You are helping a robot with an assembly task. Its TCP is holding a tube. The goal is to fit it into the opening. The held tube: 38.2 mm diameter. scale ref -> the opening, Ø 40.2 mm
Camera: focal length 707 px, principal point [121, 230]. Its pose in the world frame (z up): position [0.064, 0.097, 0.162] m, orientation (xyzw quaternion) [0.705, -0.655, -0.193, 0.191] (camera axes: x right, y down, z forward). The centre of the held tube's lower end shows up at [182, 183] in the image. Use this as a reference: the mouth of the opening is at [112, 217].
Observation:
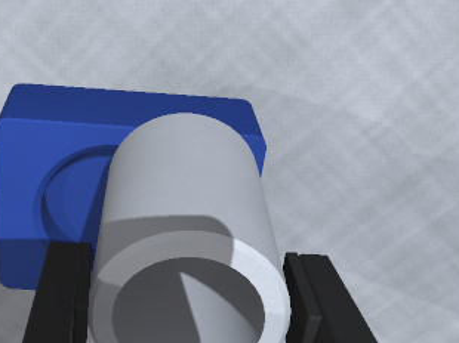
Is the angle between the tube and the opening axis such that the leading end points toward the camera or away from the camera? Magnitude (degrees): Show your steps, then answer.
If it were straight, the tube would be seen about 28° from end-on
It's seen about 27° from end-on
Its tail end leans 28 - 27 = 1° toward the camera, so its leading end points away from the camera
Answer: away, 1°
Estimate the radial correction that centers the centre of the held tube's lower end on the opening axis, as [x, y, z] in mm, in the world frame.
[-16.7, 17.3, 0.0]
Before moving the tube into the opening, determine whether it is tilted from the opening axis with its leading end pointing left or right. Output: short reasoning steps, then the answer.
Leading end at [182, 183]
50 mm back along its center line: [187, 301]
If it were straight, that would be at [196, 303]
The difference has a component of 9.2 px left
At about 5.16 px/mm, that's 9.2 / 5.16 = 1.8 mm
Its tail end leans asin(1.8 / 50) = 2° that way, so its leading end points right
Answer: right
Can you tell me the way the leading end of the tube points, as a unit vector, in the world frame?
[-0.01, -0.04, -1.00]
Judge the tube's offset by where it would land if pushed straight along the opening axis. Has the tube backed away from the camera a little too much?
No
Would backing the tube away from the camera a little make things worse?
No
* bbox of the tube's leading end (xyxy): [108, 113, 258, 246]
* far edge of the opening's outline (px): [114, 276]
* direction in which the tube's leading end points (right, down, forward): [0.06, -0.51, 0.86]
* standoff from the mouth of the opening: 8.9 mm
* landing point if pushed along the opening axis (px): [180, 168]
